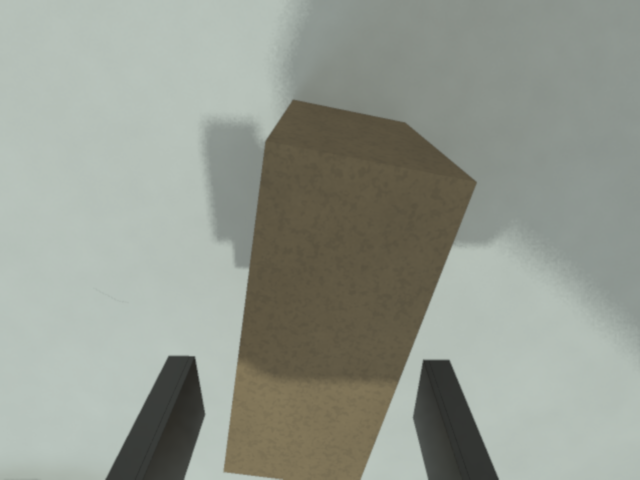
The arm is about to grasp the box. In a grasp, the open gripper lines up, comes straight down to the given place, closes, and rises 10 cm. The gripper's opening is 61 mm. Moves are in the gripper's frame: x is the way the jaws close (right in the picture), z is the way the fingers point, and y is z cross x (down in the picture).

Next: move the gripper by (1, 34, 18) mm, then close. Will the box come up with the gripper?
Yes

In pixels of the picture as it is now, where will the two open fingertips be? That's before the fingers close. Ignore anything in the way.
(228, 416) and (395, 418)

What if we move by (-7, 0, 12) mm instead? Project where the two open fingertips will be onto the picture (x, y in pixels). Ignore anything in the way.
(188, 354) and (384, 357)

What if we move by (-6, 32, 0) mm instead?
(193, 458) and (384, 461)

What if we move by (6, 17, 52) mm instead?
(255, 318) and (399, 320)
